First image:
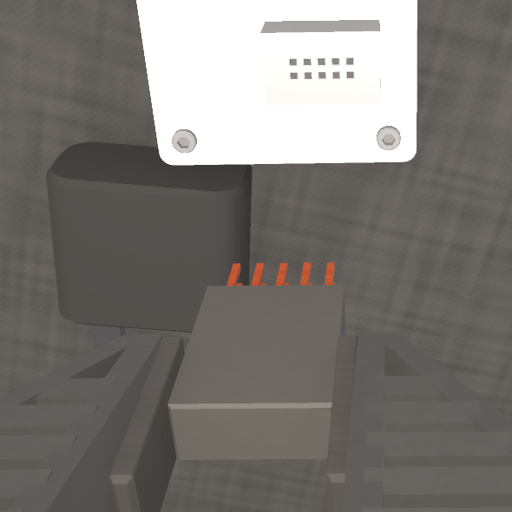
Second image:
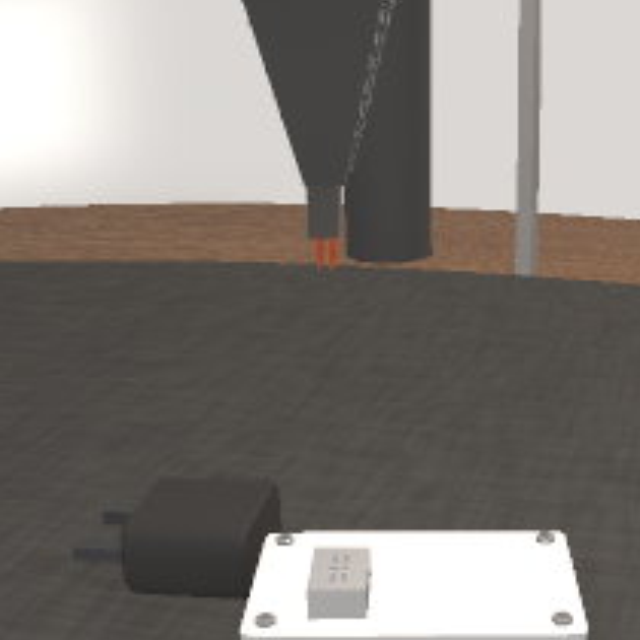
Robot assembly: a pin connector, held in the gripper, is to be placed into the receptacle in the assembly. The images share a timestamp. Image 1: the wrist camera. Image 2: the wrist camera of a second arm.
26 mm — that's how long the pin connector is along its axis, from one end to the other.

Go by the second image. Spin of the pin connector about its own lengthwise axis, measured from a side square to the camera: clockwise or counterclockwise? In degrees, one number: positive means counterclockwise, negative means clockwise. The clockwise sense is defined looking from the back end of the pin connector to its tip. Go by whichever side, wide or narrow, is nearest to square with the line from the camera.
-5.2

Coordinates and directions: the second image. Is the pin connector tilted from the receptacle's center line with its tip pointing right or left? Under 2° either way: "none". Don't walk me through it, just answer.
none

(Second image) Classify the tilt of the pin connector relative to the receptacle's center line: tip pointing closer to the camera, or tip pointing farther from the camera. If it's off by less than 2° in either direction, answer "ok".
ok

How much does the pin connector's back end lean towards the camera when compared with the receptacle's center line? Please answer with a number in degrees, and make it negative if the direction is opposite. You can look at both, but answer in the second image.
-0.4
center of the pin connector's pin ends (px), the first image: (284, 275)
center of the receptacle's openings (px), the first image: (321, 69)
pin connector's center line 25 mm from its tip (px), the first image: (254, 428)
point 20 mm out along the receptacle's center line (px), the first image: (314, 108)
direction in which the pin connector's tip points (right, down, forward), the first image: [0.01, -0.48, 0.88]
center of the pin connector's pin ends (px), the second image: (326, 263)
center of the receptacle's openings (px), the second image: (339, 567)
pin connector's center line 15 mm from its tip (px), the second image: (325, 192)
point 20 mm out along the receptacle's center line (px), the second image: (335, 489)
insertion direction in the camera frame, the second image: [0.01, 0.89, 0.46]
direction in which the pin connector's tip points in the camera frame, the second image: [0.00, 0.89, 0.46]
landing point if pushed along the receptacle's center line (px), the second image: (339, 567)
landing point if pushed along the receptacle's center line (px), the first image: (321, 68)

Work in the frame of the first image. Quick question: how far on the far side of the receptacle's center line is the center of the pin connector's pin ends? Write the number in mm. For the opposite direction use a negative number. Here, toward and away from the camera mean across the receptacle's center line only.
0
